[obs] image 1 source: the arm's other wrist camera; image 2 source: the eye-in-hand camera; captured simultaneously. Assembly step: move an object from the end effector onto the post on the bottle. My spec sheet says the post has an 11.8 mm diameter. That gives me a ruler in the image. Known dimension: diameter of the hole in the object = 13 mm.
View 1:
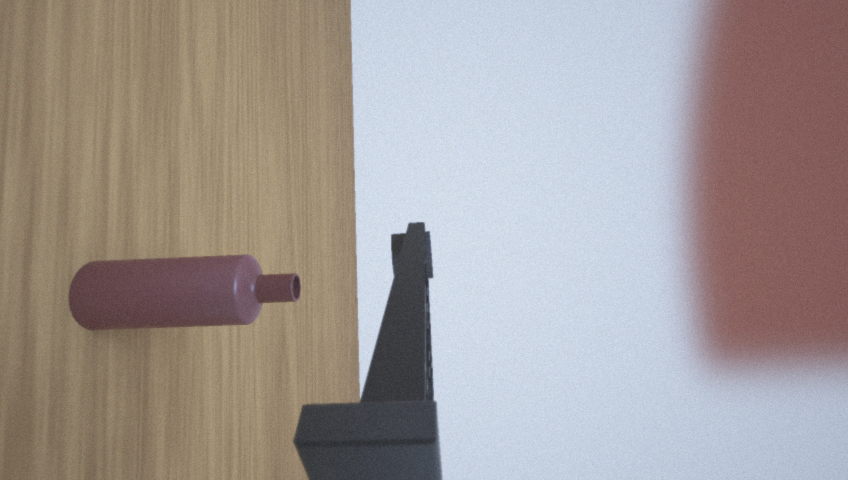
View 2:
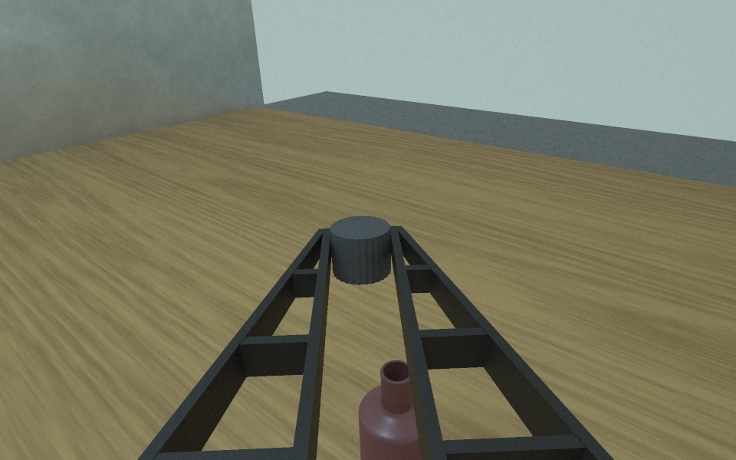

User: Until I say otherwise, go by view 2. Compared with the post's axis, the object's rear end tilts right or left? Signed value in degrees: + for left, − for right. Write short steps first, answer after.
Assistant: Leading end at (361, 270)
10 mm back along its center line: (360, 242)
If it were straight, that would be at (360, 242)
The difference has a component of 0.2 px left
At about 3.19 px/mm, that's 0.2 / 3.19 = 0.1 mm
Its rear end leans asin(0.1 / 10) = 1° that way, so its leading end points right
Answer: 1
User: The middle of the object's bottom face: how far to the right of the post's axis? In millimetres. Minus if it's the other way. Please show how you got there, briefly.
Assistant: Leading end at (361, 270), post at (396, 371)
Gap along the axis ≈ 41.0 mm
Pushed straight on, it lands at (365, 366)
Its miss has a component of 31.3 px left
Scale that way ≈ 2.78 px/mm
Offset = 31.3 / 2.78 = 11.3 mm
Answer: -11.3
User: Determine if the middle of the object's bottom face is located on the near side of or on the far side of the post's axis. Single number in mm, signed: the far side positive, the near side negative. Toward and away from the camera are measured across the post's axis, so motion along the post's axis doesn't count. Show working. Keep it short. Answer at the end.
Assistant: View 2: leading end at (361, 270), post at (396, 371)
View 1: leading end at (393, 257), post at (296, 287)
Let g be the gap along the axis, d the offset away from view 2's camera, and s the offset to the right in view 2
s ≈ -11.3 mm
In view 2 it looks 30.8 mm out along the axis: 0.72 g + 0.69 d + 0.03 s = 30.8
In view 1 it looks 37.2 mm out along the axis: 0.95 g + 0.25 d + 0.2 s = 37.2
Solving: g = 40.9 mm, d = 2.5 mm
Answer: 2.5
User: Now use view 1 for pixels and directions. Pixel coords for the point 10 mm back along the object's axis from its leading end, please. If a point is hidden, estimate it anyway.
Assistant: (418, 255)
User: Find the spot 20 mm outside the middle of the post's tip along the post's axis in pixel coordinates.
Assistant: (344, 285)
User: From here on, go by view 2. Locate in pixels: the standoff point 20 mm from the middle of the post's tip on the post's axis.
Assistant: (397, 326)
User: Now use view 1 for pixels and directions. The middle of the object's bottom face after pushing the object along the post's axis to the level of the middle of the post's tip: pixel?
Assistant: (291, 261)
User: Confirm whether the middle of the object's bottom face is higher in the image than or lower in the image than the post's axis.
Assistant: Higher
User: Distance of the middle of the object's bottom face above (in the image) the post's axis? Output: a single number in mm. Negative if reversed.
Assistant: 10.5
